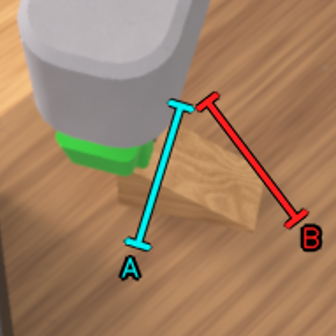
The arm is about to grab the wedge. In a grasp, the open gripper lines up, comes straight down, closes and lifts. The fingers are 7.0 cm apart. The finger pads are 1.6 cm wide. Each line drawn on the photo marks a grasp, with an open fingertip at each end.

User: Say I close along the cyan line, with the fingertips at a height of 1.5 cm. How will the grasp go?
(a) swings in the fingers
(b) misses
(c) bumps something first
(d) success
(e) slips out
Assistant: d
